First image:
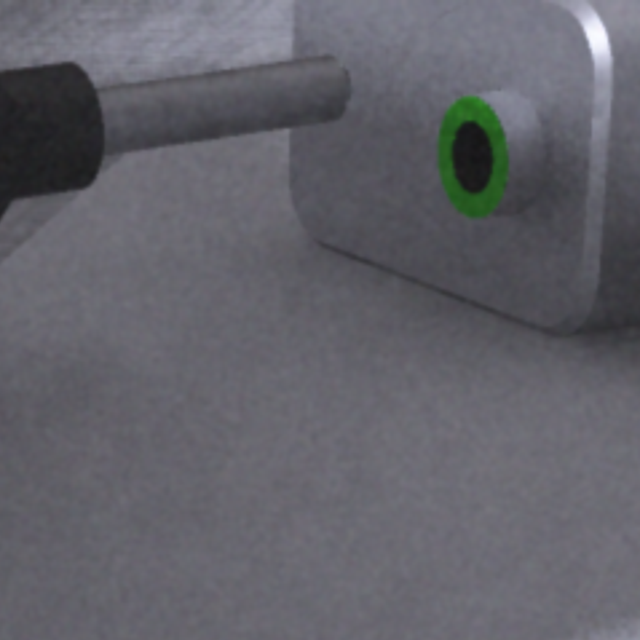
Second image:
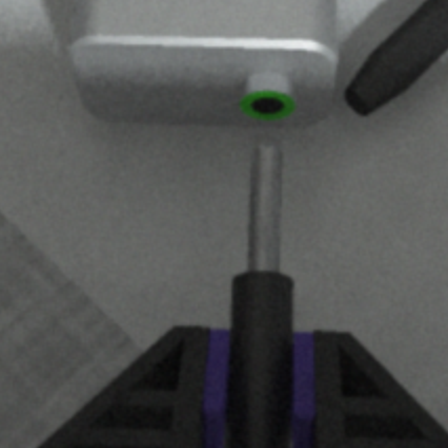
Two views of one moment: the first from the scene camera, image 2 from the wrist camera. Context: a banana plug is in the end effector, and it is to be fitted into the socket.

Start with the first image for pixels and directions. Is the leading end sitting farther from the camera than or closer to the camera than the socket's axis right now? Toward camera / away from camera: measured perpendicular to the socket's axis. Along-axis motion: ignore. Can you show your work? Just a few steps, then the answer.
The first image: leading end at [339, 87], socket at [472, 157]
The second image: leading end at [267, 149], socket at [267, 105]
Let g be the gap along the axis, d the offset away from the first image's camera, and s the offset downward in the first image
s ≈ -5.4 mm
In the first image it looks 7.4 mm out along the axis: 0.83 g + 0.55 d + 0.01 s = 7.4
In the second image it looks 0.1 mm across the axis (right is positive): -0.97 d + 0.24 s = 0.1
Solving: g = 9.9 mm, d = -1.4 mm
Answer: closer
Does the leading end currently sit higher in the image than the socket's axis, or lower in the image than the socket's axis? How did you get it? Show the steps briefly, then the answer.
Leading end at [339, 87], socket at [472, 157]
Gap along the axis ≈ 9.9 mm
Pushed straight in, it lands at [478, 68]
Its miss has a component of 87.1 px up in the image
Scale that way ≈ 16.28 px/mm
Offset = 87.1 / 16.28 = 5.4 mm
Answer: higher
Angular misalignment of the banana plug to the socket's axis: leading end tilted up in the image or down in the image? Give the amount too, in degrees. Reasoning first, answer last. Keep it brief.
Leading end at [339, 87]
10 mm back along its center line: [193, 108]
If it were straight, that would be at [193, 106]
The difference has a component of 2.3 px down in the image
At about 16.93 px/mm, that's 2.3 / 16.93 = 0.1 mm
Its rear end leans asin(0.1 / 10) = 1° that way, so its leading end points up in the image
Answer: up, 1 degree
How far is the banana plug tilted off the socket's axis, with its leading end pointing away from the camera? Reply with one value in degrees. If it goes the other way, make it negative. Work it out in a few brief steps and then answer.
Leading end at [339, 87]
10 mm back along its center line: [193, 108]
If it were straight, that would be at [193, 106]
The difference has a component of 0.2 px farther from the camera
At about 8.22 px/mm, that's 0.2 / 8.22 = 0.0 mm
Its rear end leans asin(0.0 / 10) = 0° that way
Answer: 0
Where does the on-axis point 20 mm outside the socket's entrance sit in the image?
[189, 197]
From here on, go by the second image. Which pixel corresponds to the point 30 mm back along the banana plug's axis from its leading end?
[259, 377]
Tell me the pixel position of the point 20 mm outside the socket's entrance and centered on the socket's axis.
[263, 240]
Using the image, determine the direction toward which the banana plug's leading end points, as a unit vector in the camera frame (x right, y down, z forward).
[0.04, -0.93, 0.37]
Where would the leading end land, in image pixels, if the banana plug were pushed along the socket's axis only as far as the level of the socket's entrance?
[269, 83]
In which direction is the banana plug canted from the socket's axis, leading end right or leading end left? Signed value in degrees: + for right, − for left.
0
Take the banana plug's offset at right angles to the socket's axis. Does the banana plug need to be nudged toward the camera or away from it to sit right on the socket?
Away from it
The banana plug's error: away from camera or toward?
Toward the camera.
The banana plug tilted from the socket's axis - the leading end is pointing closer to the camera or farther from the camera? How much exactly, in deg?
closer, 1 degree
